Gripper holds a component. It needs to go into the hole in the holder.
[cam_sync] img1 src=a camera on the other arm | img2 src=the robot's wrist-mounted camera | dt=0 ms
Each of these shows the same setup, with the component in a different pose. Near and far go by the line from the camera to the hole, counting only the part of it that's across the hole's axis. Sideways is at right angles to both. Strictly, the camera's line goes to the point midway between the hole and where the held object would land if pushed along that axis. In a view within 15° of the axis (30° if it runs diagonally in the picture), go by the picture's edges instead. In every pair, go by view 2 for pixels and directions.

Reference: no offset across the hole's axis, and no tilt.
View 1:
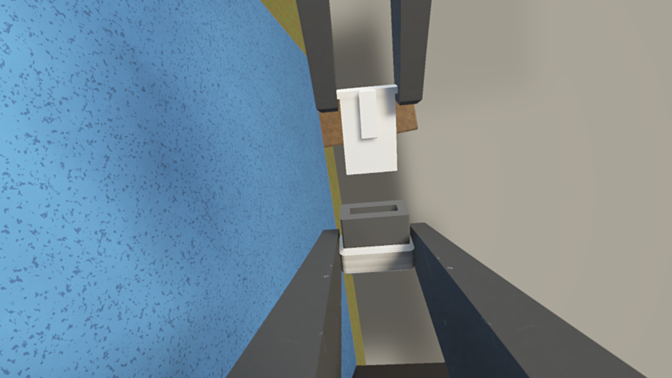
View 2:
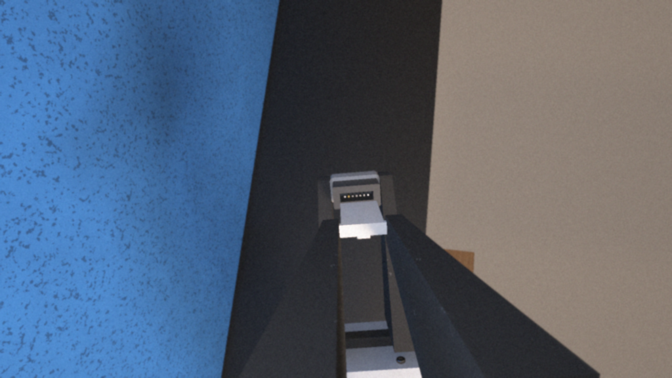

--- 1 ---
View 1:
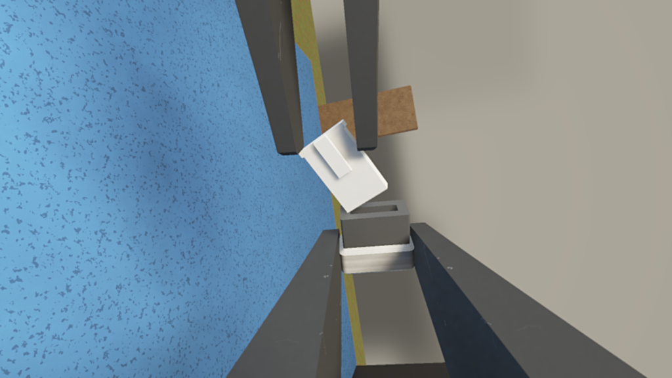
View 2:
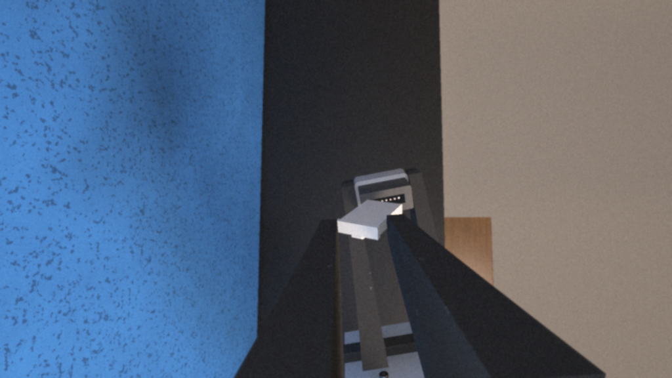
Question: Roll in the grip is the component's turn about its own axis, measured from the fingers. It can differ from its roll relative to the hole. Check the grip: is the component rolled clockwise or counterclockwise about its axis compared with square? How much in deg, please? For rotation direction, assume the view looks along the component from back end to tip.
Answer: Clockwise, 1 deg

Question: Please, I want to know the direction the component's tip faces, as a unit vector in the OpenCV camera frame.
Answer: [0.52, -0.30, 0.80]
